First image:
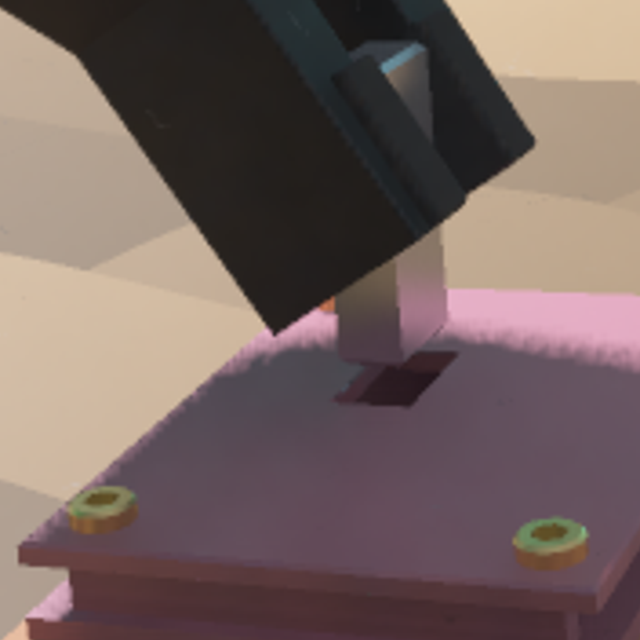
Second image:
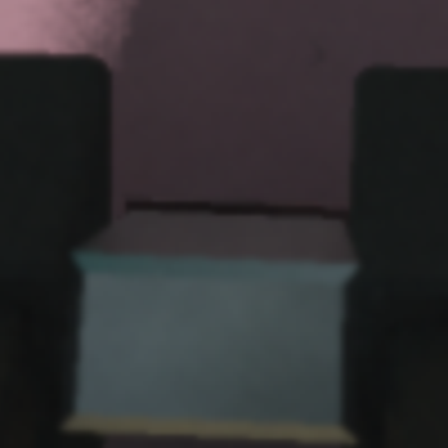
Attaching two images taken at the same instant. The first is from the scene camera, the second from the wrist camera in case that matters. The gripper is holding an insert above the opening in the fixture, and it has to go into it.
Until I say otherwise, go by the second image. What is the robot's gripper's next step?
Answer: It's lined up and straight, so slide it straight in.

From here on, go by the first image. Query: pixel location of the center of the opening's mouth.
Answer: (395, 376)

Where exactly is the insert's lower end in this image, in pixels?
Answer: (395, 346)

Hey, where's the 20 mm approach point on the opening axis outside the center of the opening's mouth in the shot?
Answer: (376, 177)

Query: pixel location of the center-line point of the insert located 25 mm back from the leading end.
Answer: (374, 93)

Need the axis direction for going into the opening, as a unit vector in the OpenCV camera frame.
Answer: [0.09, 0.99, 0.14]

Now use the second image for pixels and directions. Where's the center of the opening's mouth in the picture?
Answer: (234, 276)

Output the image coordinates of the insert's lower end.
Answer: (234, 276)

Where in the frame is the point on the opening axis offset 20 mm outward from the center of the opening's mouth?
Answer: (234, 320)

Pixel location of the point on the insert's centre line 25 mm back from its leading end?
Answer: (214, 336)

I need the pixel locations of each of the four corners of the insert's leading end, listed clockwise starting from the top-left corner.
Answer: (144, 223), (328, 230), (326, 331), (138, 323)

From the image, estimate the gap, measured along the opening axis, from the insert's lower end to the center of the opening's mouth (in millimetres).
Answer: 3.1 mm

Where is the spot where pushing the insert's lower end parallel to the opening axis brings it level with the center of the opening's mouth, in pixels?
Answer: (234, 271)

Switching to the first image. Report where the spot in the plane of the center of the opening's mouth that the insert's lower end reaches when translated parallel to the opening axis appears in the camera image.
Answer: (398, 377)

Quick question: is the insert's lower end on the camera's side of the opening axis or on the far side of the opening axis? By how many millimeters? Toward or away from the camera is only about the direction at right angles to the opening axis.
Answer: camera's side, 0.1 mm

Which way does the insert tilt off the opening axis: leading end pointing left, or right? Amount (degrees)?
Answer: left, 1°
